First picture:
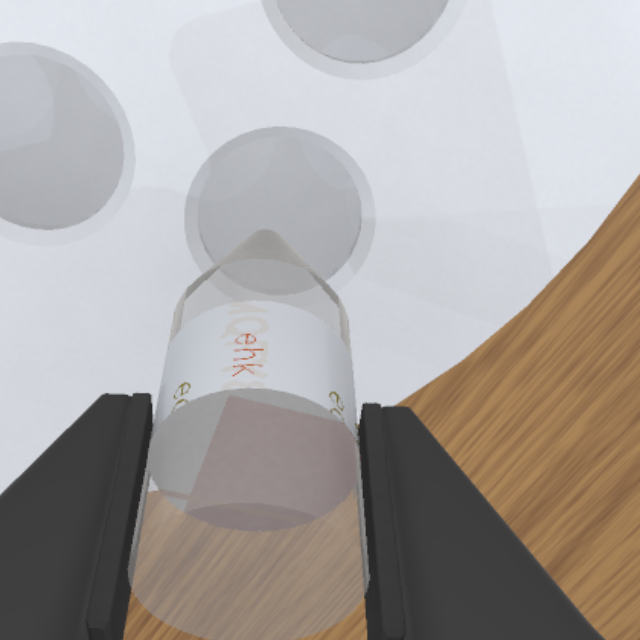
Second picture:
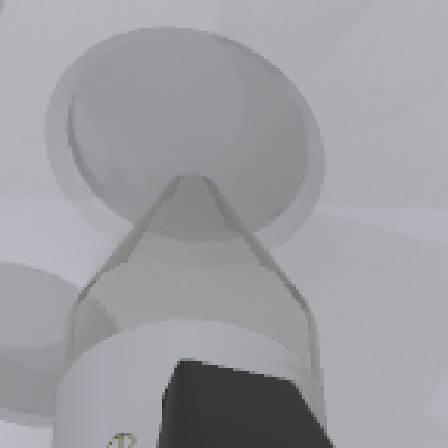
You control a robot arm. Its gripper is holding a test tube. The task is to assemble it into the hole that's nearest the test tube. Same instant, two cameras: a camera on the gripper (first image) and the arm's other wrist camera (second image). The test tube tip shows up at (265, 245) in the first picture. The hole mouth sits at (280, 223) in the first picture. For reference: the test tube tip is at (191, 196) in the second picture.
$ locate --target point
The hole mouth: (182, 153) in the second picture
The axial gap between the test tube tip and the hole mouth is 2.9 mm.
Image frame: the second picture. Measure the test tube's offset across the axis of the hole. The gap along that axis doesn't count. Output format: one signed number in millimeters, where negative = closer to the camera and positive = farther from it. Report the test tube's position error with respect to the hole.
2.0

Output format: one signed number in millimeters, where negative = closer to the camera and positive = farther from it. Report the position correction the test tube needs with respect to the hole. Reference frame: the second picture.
-2.0

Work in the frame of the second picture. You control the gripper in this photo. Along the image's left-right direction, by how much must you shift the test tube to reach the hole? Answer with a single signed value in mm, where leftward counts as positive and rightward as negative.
+2.1 mm

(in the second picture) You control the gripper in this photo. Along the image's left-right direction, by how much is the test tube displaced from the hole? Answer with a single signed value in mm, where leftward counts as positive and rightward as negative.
-2.1 mm

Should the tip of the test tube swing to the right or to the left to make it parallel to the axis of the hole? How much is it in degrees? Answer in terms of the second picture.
12 degrees right

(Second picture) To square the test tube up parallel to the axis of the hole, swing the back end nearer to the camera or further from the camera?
nearer

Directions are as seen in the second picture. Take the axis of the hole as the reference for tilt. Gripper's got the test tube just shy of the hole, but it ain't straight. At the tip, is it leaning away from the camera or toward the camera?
Toward

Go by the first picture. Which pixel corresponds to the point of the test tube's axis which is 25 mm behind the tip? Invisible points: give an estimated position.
(259, 372)

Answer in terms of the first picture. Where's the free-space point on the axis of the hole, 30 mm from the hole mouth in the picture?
(288, 322)

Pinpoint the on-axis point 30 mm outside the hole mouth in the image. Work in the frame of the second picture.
(98, 372)

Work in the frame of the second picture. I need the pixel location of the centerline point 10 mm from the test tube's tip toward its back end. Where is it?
(191, 272)

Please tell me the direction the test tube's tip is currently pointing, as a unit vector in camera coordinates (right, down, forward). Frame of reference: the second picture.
[0.01, -0.66, 0.75]

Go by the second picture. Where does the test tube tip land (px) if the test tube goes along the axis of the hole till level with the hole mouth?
(198, 178)

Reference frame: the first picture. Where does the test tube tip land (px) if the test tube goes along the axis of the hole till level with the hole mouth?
(264, 238)

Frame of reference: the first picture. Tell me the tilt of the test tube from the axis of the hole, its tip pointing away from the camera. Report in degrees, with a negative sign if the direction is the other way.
-12

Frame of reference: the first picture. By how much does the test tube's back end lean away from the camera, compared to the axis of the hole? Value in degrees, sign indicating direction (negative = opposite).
12
